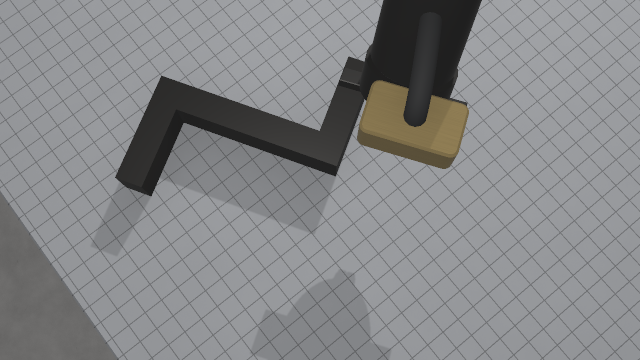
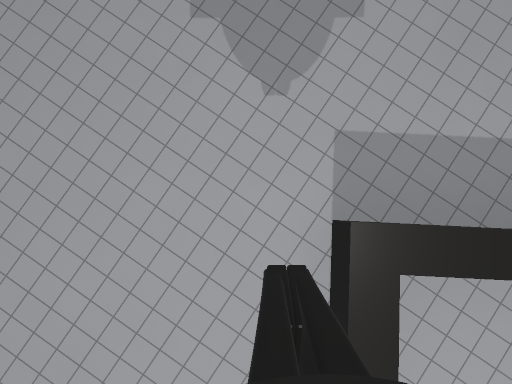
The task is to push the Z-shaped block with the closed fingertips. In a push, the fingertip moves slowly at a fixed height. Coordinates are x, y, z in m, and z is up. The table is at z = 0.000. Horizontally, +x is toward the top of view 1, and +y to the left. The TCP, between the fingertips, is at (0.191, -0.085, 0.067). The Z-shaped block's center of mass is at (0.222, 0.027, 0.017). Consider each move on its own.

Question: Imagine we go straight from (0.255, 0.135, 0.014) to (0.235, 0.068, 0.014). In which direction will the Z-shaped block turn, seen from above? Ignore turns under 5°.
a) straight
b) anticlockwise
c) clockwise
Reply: a

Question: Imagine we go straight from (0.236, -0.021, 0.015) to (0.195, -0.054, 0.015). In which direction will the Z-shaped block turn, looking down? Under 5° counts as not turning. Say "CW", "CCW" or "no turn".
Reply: CW

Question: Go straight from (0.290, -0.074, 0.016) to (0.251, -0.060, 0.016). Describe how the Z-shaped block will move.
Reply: It slides, and turns clockwise by about 10° (seen from above).

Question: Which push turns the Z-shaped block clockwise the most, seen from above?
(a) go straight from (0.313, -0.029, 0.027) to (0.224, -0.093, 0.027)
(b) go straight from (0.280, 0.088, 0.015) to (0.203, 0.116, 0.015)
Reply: (a)

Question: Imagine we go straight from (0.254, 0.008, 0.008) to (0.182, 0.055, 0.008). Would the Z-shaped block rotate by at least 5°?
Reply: No

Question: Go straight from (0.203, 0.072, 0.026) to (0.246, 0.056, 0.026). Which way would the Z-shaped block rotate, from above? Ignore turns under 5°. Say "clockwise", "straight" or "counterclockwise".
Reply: clockwise
